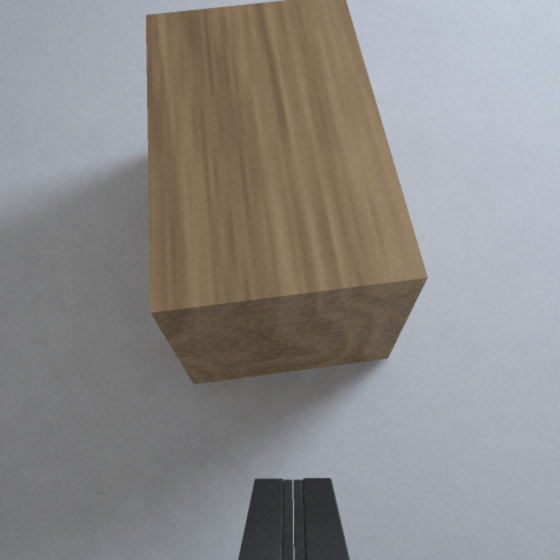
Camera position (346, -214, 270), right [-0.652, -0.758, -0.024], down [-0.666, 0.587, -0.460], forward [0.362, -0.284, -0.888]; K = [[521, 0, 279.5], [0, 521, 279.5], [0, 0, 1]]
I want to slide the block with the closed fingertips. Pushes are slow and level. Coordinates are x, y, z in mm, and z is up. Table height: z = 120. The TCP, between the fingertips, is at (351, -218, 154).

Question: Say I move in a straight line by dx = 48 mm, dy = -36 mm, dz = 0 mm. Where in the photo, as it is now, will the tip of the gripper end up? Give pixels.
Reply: (275, 261)

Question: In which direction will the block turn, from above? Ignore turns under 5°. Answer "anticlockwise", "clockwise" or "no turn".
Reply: no turn
